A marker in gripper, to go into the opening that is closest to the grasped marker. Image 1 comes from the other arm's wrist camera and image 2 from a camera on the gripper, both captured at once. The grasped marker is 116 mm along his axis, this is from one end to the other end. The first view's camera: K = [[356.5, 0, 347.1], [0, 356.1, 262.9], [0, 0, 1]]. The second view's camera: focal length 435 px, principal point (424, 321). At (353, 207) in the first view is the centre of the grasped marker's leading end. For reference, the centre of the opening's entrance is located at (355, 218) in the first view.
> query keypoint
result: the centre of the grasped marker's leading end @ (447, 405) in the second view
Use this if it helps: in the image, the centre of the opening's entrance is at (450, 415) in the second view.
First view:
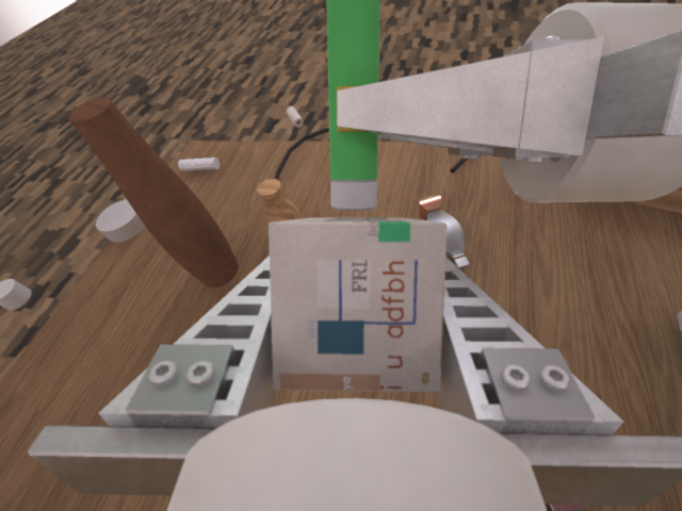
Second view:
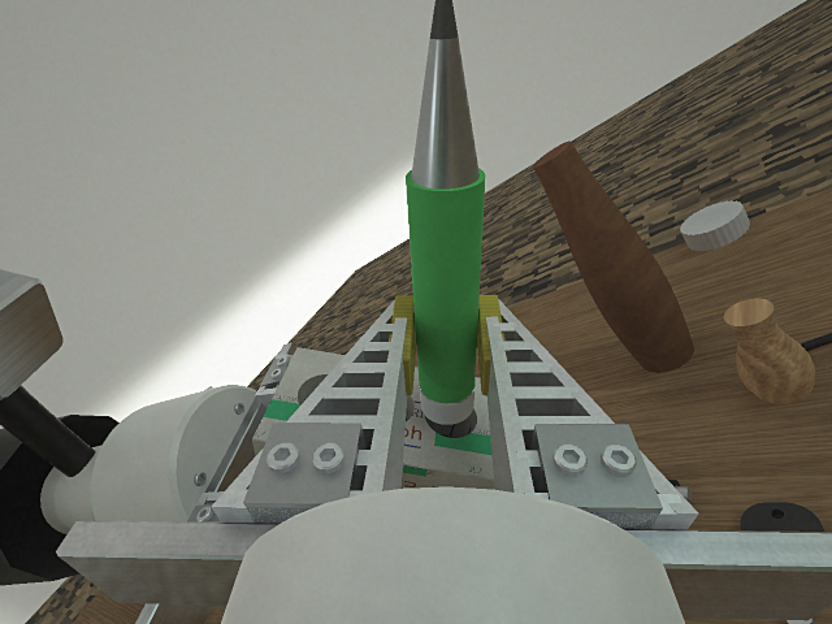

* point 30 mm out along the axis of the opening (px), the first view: (355, 142)
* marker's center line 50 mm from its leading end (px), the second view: (446, 284)
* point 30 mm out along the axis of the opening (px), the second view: (467, 354)
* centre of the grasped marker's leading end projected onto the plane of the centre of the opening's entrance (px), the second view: (445, 412)
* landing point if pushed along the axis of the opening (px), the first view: (353, 218)
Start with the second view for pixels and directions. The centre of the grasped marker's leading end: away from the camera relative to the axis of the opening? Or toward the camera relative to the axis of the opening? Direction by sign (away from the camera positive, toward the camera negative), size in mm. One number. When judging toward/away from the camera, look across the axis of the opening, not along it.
0.3
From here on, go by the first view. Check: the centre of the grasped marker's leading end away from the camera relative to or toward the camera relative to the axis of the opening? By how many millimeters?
toward, 2.1 mm
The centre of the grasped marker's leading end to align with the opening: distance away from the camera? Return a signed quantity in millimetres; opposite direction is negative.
2.1
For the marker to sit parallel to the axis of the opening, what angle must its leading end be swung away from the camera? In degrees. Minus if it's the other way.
-10
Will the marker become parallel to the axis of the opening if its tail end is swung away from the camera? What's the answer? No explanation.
yes
